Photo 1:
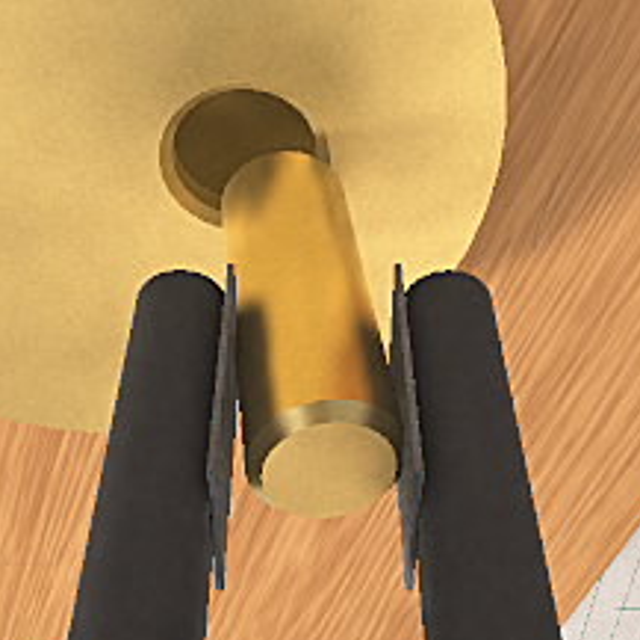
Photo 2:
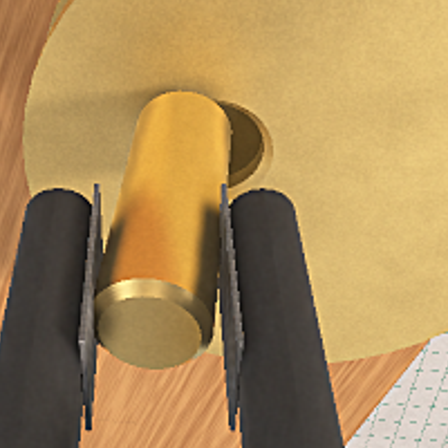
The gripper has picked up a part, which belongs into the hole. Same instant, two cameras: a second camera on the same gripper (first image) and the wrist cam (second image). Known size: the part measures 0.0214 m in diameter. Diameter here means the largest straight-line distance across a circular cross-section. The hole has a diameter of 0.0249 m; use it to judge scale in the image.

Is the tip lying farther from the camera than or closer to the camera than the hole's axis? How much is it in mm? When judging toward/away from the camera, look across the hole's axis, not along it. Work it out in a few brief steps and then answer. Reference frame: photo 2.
Photo 2: tip at (184, 127), hole at (210, 153)
Photo 1: tip at (282, 199), hole at (244, 160)
Let g be the gap along the axis, d the offset away from photo 2's camera, and s the offset to the right in photo 2
s ≈ -6.1 mm
In photo 2 it looks -5.9 mm out along the axis: 0.57 g + 0.82 d + 0.02 s = -5.9
In photo 1 it looks 6.6 mm out along the axis: 0.52 g - 0.85 d + 0.05 s = 6.6
Solving: g = 0.8 mm, d = -7.6 mm
So: 7.6 mm closer
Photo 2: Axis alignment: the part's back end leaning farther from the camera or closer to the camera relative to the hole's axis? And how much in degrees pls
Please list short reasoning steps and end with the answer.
If it were straight, the part would be seen about 33° from end-on
It's seen about 33° from end-on
Its back end leans 33 - 33 = 0°
So: 0°
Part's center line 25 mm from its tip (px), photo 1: (297, 287)
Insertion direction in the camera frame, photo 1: [-0.05, -0.59, 0.80]
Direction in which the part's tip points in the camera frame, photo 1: [-0.12, -0.59, 0.80]
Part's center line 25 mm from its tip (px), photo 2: (173, 194)
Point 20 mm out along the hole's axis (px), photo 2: (211, 206)
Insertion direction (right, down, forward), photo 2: [0.04, -0.59, 0.80]
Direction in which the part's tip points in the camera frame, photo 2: [0.11, -0.59, 0.80]
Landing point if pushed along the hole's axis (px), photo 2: (184, 125)
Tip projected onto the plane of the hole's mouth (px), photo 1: (282, 196)
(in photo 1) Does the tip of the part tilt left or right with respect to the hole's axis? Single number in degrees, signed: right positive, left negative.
-4
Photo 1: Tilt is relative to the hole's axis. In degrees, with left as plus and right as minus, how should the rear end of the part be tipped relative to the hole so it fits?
+4°
